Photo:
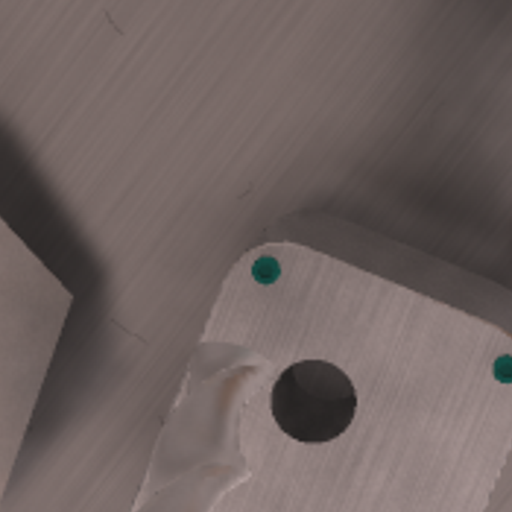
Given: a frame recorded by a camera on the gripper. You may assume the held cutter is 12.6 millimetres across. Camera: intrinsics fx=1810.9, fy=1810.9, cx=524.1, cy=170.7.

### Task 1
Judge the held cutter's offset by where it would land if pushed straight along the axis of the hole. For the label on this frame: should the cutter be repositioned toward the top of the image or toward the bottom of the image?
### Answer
Bottom
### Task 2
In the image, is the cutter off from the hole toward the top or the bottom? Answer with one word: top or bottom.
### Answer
top
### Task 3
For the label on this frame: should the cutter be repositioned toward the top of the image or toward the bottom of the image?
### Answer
Bottom
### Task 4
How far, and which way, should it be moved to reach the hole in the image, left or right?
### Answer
9 mm right
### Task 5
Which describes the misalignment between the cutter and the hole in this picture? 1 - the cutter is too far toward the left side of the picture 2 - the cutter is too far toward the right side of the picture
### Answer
1
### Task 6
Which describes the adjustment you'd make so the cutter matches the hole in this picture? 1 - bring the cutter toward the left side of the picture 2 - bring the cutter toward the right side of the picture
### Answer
2
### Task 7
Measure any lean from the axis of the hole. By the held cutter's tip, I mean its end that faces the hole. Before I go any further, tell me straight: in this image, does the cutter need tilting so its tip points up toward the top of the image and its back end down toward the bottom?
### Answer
No
